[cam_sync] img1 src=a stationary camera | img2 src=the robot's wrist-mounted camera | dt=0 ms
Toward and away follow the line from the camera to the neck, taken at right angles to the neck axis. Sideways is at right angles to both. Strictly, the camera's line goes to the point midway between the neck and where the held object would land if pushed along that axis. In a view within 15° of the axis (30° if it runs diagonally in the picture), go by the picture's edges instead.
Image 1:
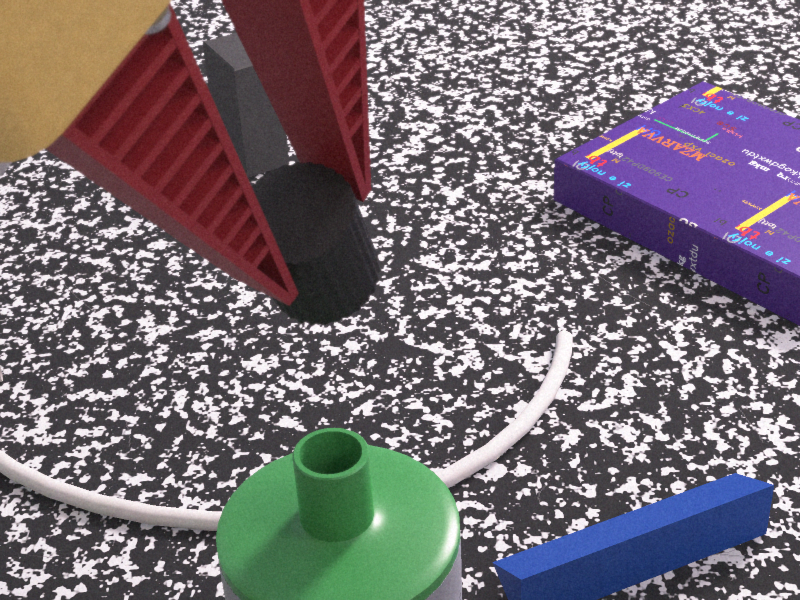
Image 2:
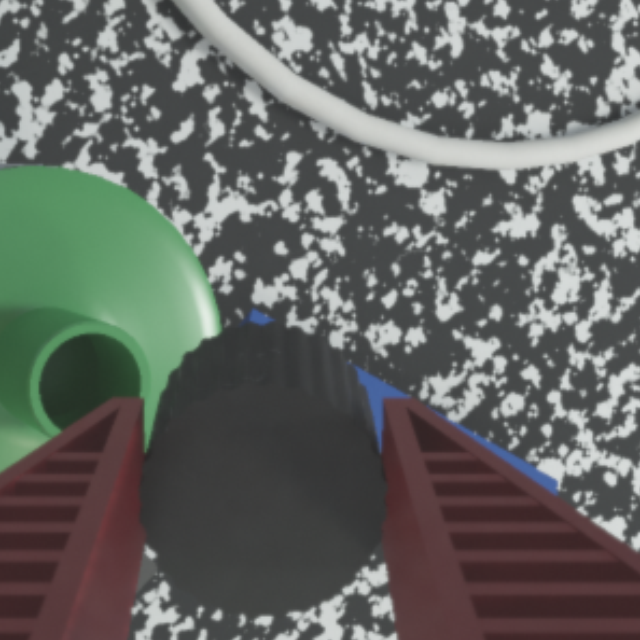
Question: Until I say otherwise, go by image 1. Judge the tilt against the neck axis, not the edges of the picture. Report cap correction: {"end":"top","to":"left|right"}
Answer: {"end":"top","to":"right"}

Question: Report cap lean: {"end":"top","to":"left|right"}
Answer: {"end":"top","to":"left"}
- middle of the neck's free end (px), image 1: (330,452)
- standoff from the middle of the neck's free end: 41.5 mm
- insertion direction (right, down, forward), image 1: [0.04, 0.81, 0.59]
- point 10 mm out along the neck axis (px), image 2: (117,397)
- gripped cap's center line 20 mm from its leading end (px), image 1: (298,219)
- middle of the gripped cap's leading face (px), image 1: (324,275)
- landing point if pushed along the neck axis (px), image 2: (128,371)
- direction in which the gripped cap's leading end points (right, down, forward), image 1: [0.19, 0.49, 0.85]
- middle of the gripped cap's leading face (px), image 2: (264,426)

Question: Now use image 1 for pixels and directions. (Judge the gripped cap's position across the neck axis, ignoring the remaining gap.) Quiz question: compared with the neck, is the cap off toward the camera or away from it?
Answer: Away from it
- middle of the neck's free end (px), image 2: (90,385)
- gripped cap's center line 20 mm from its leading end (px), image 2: (263,493)

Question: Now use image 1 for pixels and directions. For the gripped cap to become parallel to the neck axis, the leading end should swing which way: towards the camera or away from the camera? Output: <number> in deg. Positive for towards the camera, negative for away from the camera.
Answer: 23

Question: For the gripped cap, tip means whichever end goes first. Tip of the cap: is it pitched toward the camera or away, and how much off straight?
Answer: Away, 23°
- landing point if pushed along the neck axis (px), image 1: (339,436)

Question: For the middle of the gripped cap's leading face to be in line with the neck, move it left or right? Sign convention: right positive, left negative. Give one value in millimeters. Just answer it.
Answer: -2.2

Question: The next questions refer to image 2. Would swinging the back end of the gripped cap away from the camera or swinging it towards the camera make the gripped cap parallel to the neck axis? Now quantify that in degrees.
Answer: away, 19°

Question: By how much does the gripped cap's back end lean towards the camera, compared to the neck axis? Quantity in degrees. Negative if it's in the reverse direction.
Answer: 19
